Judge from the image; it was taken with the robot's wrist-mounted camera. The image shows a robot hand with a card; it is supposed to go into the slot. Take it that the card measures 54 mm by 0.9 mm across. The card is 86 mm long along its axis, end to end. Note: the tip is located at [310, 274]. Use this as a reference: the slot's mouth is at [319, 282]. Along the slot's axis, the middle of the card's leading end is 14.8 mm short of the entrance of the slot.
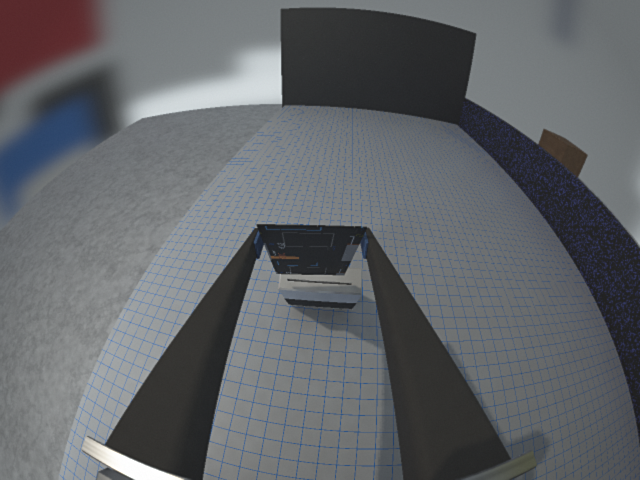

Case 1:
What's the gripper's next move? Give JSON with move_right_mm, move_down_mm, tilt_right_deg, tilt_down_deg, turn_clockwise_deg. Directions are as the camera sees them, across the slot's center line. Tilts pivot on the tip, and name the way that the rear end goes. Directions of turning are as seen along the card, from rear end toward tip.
{"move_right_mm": 7.1, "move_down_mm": 2.5, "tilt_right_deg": -3, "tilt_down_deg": 0, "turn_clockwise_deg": 4}

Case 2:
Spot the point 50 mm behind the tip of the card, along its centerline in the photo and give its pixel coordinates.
[311, 252]

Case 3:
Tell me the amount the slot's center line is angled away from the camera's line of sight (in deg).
14.1°

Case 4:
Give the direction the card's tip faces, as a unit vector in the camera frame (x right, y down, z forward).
[-0.05, 0.39, 0.92]

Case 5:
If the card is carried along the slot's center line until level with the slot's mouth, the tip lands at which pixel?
[311, 279]
